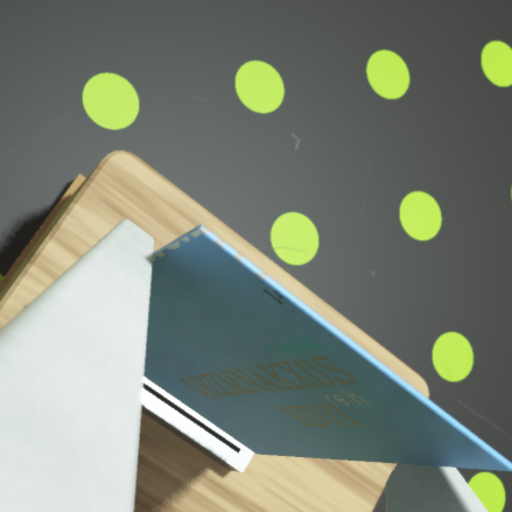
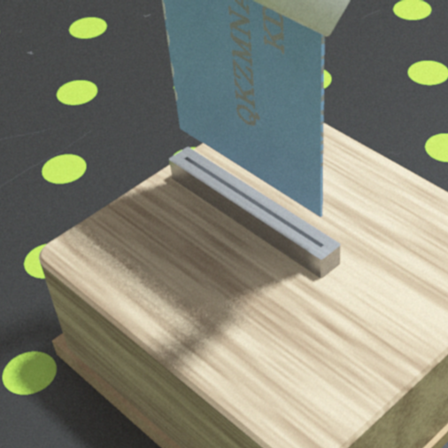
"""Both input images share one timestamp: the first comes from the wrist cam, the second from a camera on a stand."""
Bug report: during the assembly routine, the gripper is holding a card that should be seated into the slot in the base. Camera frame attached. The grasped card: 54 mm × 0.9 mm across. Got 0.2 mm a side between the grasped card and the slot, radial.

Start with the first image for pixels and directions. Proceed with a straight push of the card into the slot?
Yes. It's lined up and straight, so slide it straight in.
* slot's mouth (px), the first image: (146, 387)
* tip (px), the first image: (160, 385)
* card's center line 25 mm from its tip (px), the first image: (200, 379)
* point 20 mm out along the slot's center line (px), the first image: (174, 382)
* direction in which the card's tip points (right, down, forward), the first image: [-0.41, 0.08, 0.91]
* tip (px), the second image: (247, 170)
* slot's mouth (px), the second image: (250, 199)
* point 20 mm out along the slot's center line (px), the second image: (246, 142)
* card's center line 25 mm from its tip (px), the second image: (242, 93)
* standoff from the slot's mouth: 10.6 mm
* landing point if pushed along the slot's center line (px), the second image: (250, 199)
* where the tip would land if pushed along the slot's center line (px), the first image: (145, 387)
